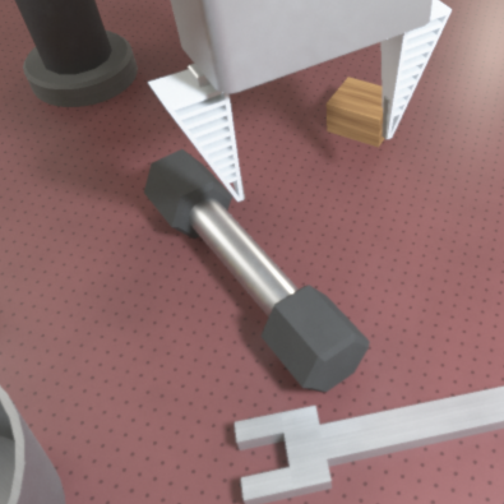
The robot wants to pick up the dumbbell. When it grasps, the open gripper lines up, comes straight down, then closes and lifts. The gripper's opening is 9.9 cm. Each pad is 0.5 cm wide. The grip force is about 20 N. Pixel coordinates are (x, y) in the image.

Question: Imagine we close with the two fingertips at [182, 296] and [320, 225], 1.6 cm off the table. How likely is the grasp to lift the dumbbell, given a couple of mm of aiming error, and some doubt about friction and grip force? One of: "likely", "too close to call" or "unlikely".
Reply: likely
